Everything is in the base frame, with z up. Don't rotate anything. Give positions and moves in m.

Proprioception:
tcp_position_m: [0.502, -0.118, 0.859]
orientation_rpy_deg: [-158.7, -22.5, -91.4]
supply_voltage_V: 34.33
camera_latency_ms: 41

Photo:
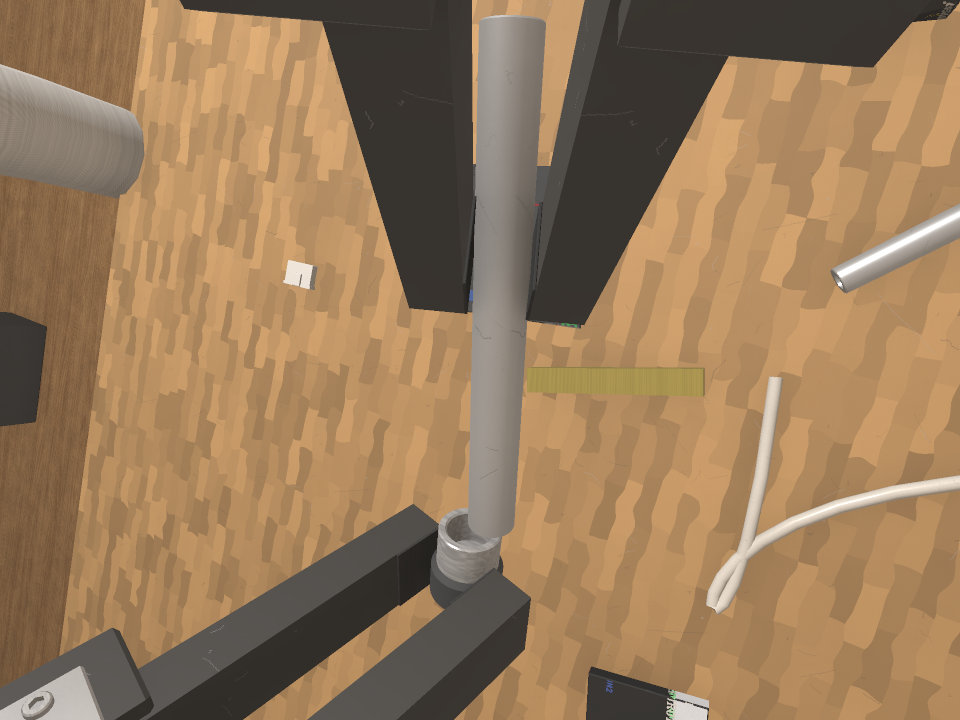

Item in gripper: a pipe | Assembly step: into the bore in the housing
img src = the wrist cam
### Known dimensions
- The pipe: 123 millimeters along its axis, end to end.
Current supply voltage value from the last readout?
34.33 V
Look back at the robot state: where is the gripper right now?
[0.502, -0.118, 0.859]
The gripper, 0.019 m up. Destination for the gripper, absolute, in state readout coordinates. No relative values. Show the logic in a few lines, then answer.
Now at [0.502, -0.118, 0.859]
Move by [0.000, 0.000, 0.019]
x: 0.502 + 0.000 = 0.502
y: -0.118 + 0.000 = -0.118
z: 0.859 + 0.019 = 0.878
=> [0.502, -0.118, 0.878]
